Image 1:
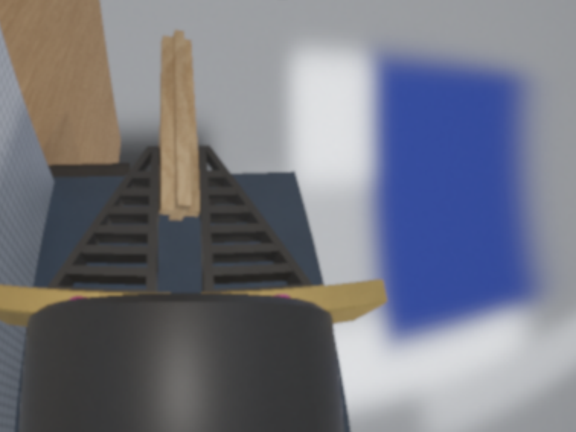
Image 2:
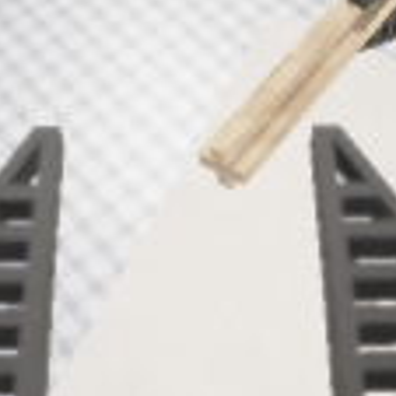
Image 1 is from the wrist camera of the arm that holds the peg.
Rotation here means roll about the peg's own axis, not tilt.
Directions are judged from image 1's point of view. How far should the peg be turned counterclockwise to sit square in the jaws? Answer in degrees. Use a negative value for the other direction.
+13.7

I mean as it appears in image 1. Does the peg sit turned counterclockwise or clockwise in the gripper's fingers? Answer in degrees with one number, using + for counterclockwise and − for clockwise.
-13.7

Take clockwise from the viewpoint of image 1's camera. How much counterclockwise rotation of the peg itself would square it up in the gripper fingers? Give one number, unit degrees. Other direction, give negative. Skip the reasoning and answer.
+13.7

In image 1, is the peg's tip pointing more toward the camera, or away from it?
away
